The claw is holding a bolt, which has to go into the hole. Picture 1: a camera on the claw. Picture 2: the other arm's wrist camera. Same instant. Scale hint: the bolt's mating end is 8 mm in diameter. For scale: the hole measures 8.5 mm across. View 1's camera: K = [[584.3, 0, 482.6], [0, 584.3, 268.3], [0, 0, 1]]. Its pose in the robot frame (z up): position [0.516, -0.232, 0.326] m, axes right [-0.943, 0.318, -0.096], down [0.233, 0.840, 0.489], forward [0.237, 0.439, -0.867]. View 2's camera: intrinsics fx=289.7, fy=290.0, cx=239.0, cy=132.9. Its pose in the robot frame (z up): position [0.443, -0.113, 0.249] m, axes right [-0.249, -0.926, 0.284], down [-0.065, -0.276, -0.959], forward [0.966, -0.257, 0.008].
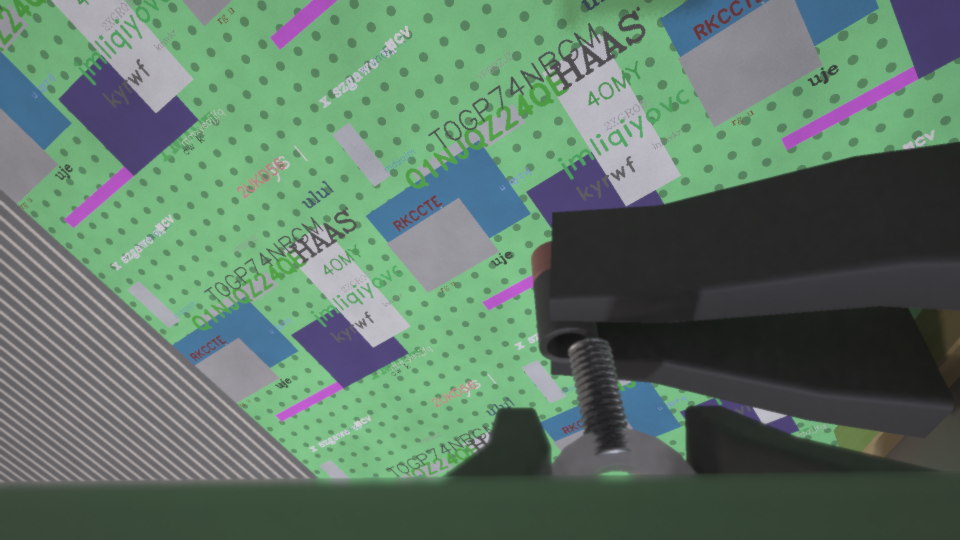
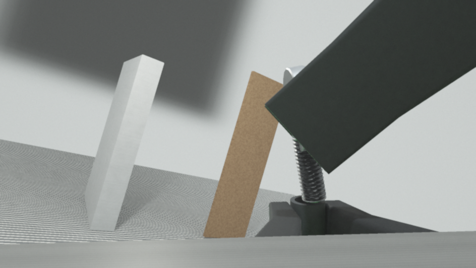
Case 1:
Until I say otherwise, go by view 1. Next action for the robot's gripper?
Tilt the bolt's back end 2.4 deg to the left and 9.4 deg toward the viewer, pivoting on its leading end. Move the bolt 3.7 mm to the left and 1.0 mm away from the viewer. Then guide it straight in.
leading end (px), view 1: x=588, y=347
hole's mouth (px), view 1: x=568, y=346
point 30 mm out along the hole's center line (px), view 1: x=590, y=503
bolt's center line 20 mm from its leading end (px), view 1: x=610, y=453
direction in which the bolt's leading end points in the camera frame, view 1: [-0.08, -0.82, 0.56]
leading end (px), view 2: x=314, y=198
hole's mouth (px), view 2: x=307, y=199
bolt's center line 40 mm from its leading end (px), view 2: x=294, y=74
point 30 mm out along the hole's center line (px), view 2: x=306, y=110
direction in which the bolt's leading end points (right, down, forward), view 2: [0.18, 0.97, 0.13]
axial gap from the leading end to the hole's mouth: 1.5 mm
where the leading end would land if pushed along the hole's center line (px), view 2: x=314, y=203
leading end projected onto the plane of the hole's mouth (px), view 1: x=587, y=340
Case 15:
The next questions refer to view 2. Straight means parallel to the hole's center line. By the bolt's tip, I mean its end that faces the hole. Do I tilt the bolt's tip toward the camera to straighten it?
Yes.
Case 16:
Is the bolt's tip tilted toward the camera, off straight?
No.
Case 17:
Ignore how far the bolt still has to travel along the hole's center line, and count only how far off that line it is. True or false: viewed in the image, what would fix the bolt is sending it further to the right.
False
